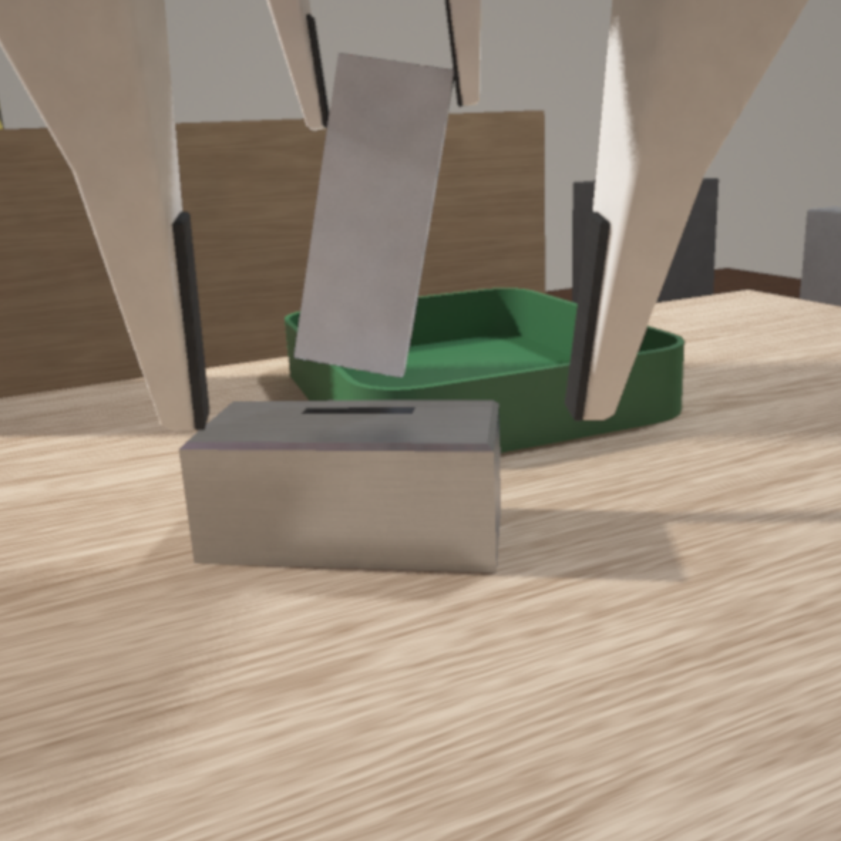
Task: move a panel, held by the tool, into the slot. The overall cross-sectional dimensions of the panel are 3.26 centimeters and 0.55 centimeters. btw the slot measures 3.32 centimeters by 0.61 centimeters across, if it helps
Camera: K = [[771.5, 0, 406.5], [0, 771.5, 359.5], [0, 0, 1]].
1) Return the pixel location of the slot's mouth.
[358, 410]
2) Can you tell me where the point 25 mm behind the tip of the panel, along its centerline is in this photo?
[362, 283]
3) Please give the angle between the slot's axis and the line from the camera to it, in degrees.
72
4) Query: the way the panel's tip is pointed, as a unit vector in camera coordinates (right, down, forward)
[-0.17, 0.97, 0.17]
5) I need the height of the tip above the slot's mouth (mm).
12.2
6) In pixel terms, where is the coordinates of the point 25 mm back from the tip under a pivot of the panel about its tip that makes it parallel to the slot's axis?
[343, 282]
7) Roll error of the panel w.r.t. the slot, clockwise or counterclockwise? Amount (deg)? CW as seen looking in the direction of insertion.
1° counterclockwise
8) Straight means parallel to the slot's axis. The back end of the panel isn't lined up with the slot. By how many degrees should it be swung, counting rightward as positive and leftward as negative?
-13°
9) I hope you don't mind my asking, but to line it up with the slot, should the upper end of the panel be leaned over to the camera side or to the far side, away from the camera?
Camera side
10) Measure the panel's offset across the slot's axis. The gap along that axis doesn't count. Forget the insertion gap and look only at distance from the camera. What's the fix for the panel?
Move it toward the camera.
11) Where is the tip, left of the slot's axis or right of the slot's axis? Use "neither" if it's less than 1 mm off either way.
Left
